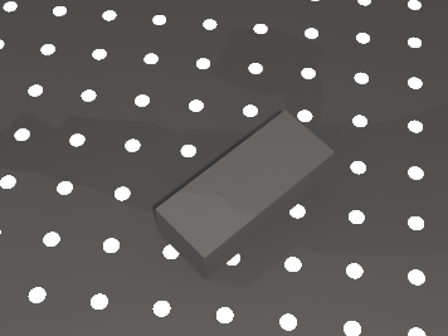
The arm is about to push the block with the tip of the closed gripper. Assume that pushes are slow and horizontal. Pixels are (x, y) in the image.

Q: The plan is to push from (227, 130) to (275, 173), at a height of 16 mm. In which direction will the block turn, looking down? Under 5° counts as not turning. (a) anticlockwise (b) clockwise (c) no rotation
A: b
